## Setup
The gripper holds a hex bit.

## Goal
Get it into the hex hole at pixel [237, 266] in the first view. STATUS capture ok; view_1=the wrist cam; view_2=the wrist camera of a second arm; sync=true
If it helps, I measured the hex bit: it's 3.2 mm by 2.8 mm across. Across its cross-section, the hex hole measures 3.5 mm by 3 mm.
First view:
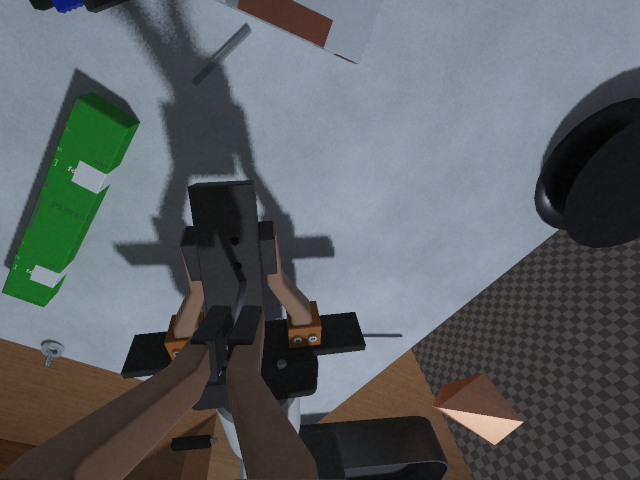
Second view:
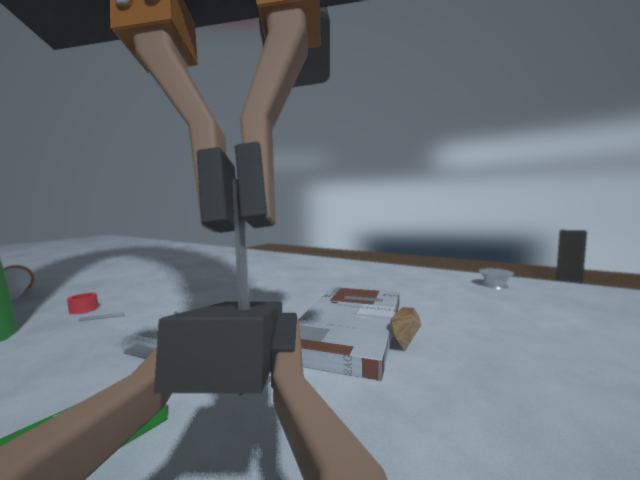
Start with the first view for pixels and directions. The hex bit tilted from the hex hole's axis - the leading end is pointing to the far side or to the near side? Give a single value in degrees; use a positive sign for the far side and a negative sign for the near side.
-7.4

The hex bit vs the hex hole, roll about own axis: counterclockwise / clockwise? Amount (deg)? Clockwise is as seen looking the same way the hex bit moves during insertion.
Hard to tell from this view: probably between 7.0 deg clockwise and 24.0 deg counterclockwise. A closer look or another angle would help.

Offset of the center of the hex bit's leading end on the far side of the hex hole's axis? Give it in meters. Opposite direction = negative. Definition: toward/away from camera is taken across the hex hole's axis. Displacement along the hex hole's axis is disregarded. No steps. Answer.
0.0068

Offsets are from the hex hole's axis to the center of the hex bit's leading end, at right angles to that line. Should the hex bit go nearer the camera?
Yes
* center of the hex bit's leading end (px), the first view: (243, 283)
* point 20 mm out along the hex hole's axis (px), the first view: (231, 287)
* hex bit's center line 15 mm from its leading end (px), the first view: (239, 305)
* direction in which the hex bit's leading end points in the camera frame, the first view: [-0.08, -0.39, 0.92]
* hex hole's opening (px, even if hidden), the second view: (243, 308)
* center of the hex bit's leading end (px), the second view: (243, 310)
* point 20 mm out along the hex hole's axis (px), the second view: (245, 241)
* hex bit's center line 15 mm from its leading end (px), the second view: (241, 254)
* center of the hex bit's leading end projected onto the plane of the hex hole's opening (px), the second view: (243, 311)
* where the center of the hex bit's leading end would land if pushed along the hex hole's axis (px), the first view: (243, 283)

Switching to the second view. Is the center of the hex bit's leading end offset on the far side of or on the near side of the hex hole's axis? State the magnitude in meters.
near side, 0.0078 m
